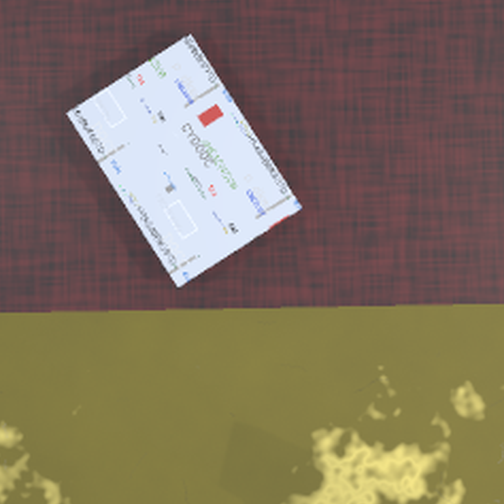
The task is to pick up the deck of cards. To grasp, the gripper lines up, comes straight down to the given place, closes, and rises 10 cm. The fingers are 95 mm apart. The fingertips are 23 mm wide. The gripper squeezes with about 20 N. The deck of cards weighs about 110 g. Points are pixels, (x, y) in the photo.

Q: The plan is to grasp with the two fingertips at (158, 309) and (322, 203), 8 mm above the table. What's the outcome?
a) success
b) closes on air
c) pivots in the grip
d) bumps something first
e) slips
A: a
